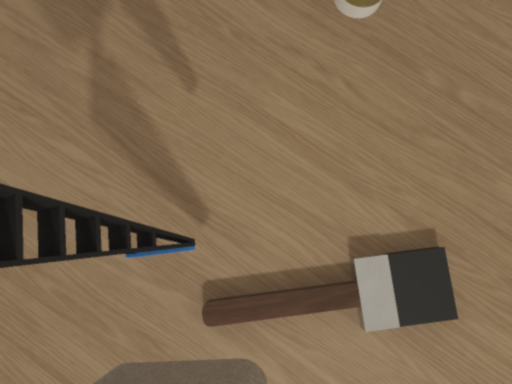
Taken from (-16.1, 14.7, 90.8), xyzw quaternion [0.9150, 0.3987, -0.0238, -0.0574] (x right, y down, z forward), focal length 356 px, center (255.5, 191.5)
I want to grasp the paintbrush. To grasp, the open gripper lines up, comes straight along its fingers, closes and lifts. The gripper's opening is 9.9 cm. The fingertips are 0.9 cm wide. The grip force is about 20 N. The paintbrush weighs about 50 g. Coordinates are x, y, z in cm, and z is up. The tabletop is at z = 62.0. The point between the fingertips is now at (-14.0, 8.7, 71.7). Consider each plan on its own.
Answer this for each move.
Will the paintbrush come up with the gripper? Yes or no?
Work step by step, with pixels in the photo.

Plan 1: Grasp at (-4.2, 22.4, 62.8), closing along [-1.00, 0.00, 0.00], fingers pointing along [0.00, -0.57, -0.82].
Open fingertips: (387, 235) and (481, 331)
Their height above the table: 0.8 cm
Way in: clear.
The fingers overlap it by 0.8 cm from their tips.
They meet a corner or a slope.
That's too steep for friction to hold.
Answer: No

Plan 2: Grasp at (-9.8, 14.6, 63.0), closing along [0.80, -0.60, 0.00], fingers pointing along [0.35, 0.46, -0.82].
Open fingertips: (303, 234) and (319, 367)
Their height above the table: 1.0 cm
Way in: clear.
The fingers overlap it by 0.6 cm from their tips.
Width at the pads: 1.7 cm
Once gripped, the pads press on it head-on.
Weight: about 50 g
Center of mass: (355, 293)
The pads can hold that.
Answer: Yes

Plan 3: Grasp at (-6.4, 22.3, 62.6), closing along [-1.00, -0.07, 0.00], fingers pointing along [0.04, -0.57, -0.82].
Open fingertips: (363, 218) and (460, 306)
Their height above the table: 0.6 cm
Way in: clear.
The fingers overlap it by 1.0 cm from their tips.
They meet a corner or a slope.
That's too steep for friction to hold.
Answer: No

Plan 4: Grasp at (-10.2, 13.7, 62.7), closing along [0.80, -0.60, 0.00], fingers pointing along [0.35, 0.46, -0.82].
Open fingertips: (290, 237) and (306, 369)
Their height above the table: 0.7 cm
Way in: clear.
The fingers overlap it by 0.9 cm from their tips.
Width at the pads: 1.7 cm
Once gripped, the pads press on it head-on.
Weight: about 50 g
Center of mass: (355, 293)
The pads can hold that.
Answer: Yes

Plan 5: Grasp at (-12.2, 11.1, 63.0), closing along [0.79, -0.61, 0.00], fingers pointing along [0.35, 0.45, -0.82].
Open fingertips: (249, 242) and (261, 376)
Their height above the table: 1.0 cm
Way in: clear.
The fingers overlap it by 0.6 cm from their tips.
Width at the pads: 1.7 cm
Once gripped, the pads press on it head-on.
Weight: about 50 g
Center of mass: (355, 293)
The pads can hold that.
Answer: Yes

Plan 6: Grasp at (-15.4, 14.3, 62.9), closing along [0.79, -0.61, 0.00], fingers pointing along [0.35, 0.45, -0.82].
Open fingertips: (251, 184) and (263, 313)
Their height above the table: 0.9 cm
Way in: a finger hits the paintbrush at (254, 317).
Answer: No
